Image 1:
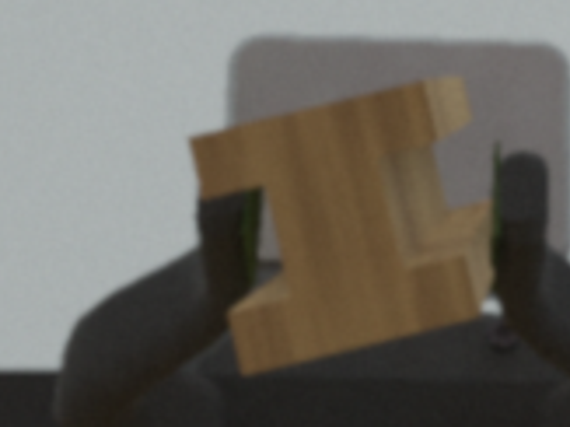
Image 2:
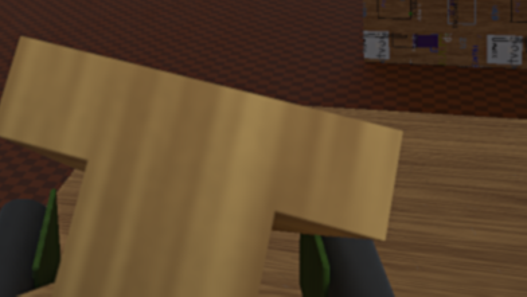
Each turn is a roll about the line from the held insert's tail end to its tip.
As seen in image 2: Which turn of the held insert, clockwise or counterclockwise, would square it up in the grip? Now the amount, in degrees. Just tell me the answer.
Counterclockwise, 15°
